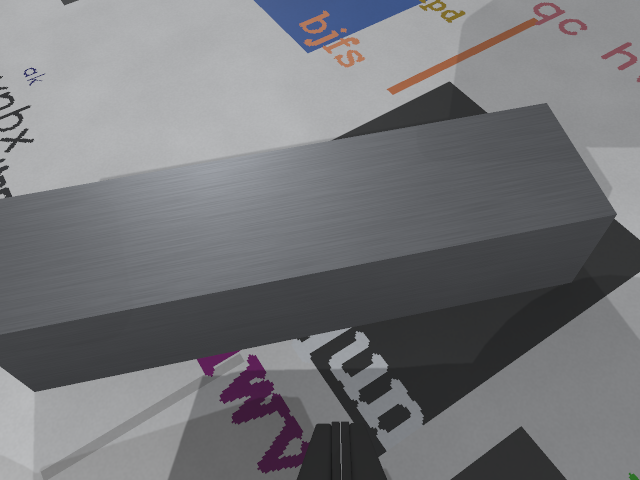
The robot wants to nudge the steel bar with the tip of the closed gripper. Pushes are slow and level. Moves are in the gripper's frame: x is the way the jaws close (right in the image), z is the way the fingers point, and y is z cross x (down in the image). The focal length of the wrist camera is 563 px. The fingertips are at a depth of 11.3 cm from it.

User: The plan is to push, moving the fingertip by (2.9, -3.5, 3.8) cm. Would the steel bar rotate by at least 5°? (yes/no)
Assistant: yes

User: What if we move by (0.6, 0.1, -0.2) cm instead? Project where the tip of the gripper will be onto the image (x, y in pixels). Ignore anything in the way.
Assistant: (369, 455)
